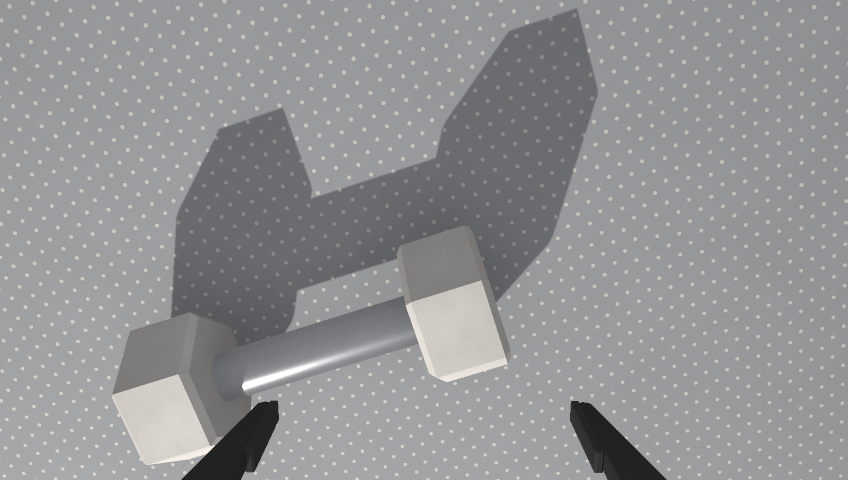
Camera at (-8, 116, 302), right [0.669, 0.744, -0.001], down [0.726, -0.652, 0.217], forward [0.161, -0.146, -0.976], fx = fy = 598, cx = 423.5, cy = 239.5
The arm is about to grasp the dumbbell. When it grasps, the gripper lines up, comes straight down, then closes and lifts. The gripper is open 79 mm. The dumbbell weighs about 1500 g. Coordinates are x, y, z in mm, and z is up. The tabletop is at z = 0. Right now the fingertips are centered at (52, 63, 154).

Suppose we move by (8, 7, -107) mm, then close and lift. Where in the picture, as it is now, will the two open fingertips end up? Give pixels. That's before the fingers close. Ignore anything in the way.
(359, 293) and (536, 294)

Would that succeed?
No

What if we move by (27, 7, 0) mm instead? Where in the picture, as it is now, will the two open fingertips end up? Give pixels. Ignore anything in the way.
(367, 460) and (653, 461)

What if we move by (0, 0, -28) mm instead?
(300, 365) and (548, 365)

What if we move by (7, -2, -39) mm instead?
(317, 369) and (551, 370)

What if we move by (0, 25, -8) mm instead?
(348, 340) and (632, 341)

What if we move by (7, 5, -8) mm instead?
(314, 401) and (590, 402)

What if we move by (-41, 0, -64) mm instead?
(239, 245) and (456, 246)

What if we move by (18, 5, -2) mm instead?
(338, 441) and (622, 441)

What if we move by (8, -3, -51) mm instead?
(322, 360) and (543, 360)
